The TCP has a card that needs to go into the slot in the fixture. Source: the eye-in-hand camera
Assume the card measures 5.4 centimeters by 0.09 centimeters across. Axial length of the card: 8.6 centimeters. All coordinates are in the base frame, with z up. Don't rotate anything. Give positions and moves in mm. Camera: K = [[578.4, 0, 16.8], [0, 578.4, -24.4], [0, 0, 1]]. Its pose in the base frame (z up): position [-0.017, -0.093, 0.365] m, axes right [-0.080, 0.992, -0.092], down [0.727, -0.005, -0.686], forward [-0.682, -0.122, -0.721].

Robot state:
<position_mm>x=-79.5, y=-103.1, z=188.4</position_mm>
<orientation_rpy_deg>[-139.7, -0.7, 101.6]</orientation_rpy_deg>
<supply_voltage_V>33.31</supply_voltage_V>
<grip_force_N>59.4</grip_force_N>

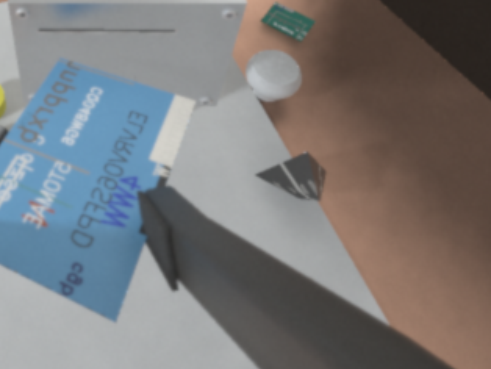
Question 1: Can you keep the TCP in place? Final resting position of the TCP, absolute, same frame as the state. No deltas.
x=-79.5, y=-103.1, z=188.4
